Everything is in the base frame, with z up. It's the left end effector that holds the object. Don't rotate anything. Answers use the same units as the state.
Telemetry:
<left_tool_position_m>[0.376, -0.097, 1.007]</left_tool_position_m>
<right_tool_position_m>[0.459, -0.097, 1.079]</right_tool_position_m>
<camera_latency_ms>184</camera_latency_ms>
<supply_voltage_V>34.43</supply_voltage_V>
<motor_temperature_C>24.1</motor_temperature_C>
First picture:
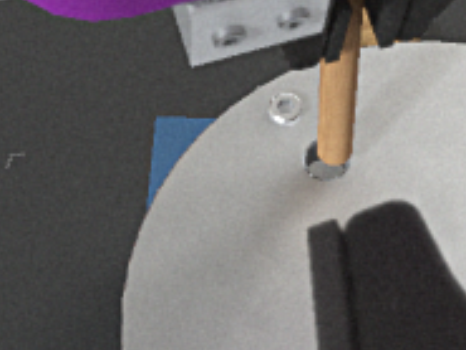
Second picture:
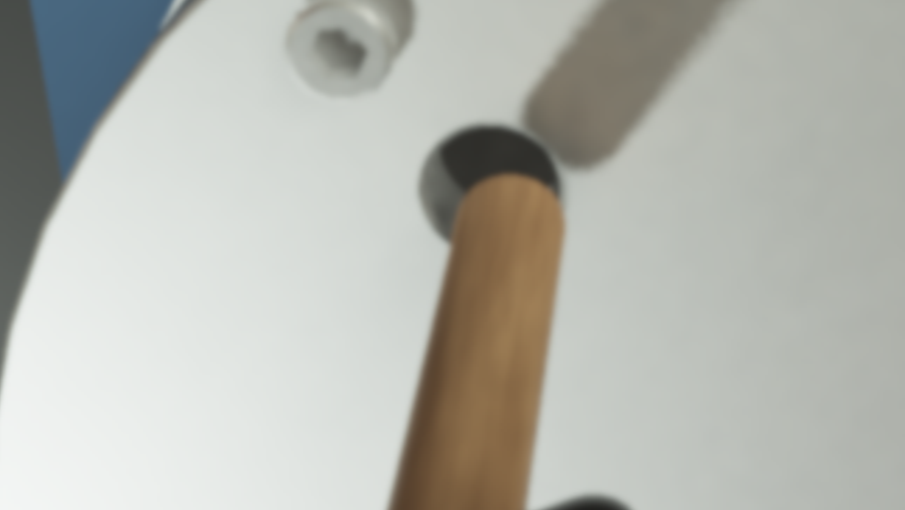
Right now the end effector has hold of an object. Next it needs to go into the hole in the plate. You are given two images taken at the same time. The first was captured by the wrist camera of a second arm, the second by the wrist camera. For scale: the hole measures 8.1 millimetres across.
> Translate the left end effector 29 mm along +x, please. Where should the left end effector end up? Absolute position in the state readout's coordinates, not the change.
[0.405, -0.097, 1.007]
